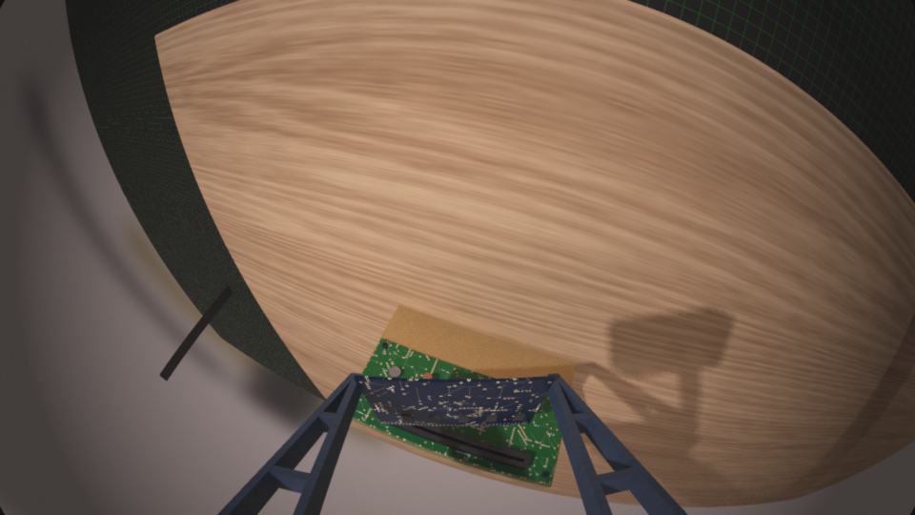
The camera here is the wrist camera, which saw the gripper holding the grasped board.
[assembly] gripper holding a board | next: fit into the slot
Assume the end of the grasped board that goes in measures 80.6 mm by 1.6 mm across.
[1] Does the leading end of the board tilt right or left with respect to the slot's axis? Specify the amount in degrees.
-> Right, 5.7 deg

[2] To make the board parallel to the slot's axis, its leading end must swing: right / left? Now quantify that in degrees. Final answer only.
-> Left, 5.7 deg

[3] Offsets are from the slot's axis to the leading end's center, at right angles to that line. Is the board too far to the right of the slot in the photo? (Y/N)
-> N

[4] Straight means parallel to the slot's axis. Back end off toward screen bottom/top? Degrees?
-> Toward screen top, 4.2°

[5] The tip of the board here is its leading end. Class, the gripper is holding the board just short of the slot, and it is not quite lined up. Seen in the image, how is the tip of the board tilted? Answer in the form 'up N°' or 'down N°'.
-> down 4.2°

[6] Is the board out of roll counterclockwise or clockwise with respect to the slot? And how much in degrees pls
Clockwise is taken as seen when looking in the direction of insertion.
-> Counterclockwise, 18.5 deg

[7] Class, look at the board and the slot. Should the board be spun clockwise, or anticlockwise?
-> clockwise

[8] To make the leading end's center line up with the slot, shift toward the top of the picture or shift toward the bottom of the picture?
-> Down
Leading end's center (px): (454, 425)
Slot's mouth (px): (459, 441)
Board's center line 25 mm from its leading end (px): (454, 409)
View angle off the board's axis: 18.4 deg

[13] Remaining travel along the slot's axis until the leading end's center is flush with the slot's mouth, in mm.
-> Unclear when looking along the axis: roughly 5 to 26 mm. A look from the side would help.
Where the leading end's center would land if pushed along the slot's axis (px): (451, 433)
